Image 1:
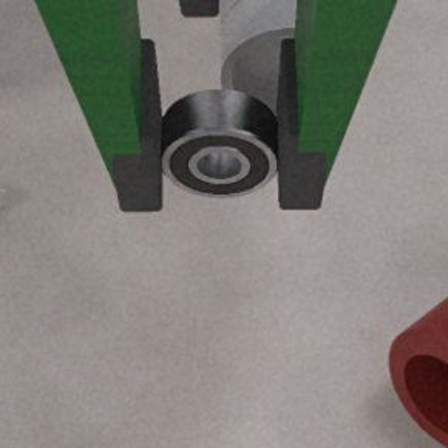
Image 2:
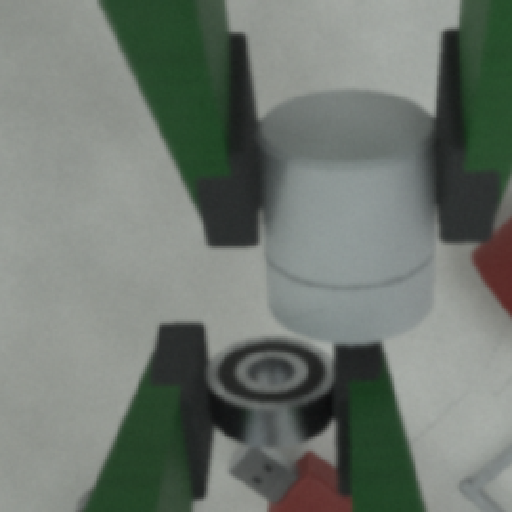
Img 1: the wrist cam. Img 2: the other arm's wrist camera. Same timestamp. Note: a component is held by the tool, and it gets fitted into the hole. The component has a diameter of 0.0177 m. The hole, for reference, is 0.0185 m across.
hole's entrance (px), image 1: [290, 77]
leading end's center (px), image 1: [220, 128]
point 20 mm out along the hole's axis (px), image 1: [295, 187]
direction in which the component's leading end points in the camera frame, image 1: [0.01, -0.94, 0.35]
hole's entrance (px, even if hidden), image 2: [350, 297]
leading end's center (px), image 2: [271, 371]
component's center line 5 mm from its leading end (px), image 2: [272, 400]
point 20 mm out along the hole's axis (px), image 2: [353, 418]
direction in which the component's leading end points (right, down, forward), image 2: [0.02, -0.75, -0.66]
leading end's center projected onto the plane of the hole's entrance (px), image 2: [266, 306]
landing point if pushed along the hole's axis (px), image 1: [219, 71]
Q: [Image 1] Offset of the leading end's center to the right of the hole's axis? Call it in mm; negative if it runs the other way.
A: -11
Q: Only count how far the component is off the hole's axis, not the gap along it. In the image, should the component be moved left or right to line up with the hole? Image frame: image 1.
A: Right
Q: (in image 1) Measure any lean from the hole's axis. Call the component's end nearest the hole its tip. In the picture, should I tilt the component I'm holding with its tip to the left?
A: Yes
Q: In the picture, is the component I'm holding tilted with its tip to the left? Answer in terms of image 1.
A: No
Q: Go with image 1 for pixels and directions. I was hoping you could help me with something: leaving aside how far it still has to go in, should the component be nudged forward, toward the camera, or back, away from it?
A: back
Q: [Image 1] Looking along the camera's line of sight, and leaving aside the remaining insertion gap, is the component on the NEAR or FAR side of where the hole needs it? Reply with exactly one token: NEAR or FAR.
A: NEAR
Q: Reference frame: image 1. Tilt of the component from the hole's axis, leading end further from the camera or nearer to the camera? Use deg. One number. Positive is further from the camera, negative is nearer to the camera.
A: 1
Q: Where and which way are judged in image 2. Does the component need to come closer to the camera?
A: No.
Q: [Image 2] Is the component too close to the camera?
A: Yes.
